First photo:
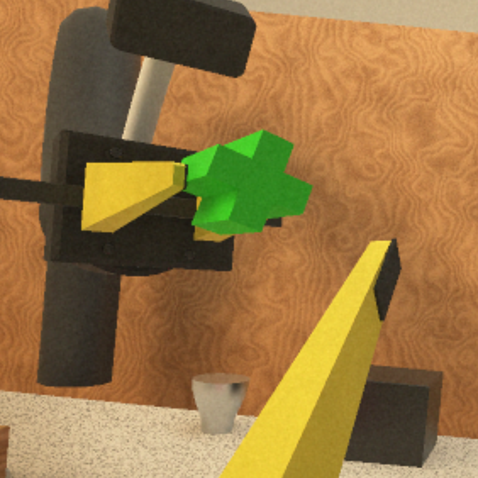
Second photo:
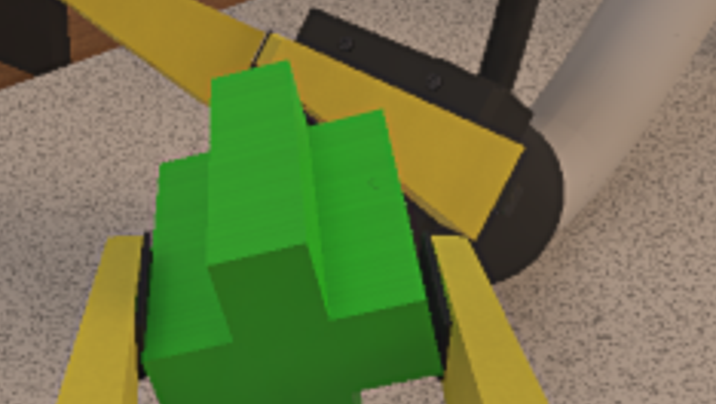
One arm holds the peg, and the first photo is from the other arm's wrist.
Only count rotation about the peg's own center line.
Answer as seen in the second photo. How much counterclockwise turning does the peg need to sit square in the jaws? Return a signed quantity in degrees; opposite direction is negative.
-16
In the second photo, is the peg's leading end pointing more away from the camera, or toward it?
Away
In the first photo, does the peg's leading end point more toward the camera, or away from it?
Toward
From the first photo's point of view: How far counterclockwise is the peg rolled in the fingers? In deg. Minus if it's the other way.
-16
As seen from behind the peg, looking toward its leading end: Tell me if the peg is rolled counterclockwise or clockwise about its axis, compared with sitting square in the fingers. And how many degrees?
16 degrees counterclockwise
